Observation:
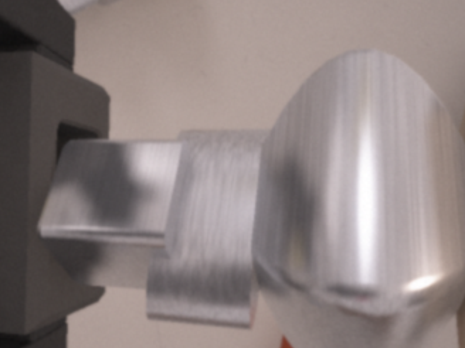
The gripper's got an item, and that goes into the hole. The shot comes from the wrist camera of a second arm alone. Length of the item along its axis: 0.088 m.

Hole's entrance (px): (81, 182)
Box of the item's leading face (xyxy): [34, 138, 100, 284]
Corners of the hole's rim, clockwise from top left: (58, 120), (102, 133), (100, 235), (55, 242)
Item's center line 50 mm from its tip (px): (408, 226)
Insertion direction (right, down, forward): [-0.95, -0.02, 0.30]
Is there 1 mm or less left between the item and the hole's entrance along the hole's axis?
Yes
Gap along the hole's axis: 0.4 mm
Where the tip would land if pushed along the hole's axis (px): (69, 213)
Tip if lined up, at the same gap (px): (83, 182)
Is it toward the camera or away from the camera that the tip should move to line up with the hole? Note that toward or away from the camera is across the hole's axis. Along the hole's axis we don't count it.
Away
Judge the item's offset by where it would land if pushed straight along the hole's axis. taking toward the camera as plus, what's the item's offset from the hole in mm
+4.5 mm
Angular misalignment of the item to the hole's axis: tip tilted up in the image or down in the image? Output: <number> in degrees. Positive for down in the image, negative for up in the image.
0
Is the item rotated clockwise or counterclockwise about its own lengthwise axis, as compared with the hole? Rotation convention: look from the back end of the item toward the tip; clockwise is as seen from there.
Clockwise
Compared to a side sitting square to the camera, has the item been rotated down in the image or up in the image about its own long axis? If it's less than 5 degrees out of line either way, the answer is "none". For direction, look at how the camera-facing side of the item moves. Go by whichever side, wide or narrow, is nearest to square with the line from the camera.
Up
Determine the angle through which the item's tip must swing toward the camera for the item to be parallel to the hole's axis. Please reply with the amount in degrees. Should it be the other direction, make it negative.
+1
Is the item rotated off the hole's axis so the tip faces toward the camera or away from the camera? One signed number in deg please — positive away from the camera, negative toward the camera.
+1
